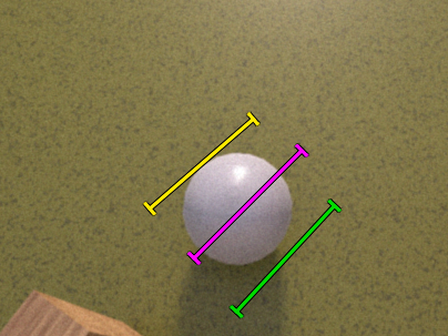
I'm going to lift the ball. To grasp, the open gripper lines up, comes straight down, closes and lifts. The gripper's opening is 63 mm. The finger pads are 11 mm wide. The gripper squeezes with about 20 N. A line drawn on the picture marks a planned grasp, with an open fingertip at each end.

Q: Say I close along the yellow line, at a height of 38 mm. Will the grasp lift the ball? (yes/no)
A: no
